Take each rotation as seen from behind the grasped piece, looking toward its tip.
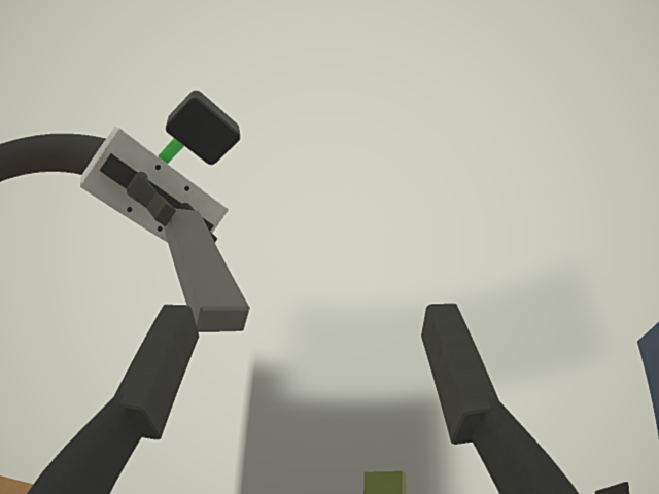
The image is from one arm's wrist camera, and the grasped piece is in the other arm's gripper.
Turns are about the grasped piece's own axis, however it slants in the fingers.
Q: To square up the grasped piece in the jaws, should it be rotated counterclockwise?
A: Yes
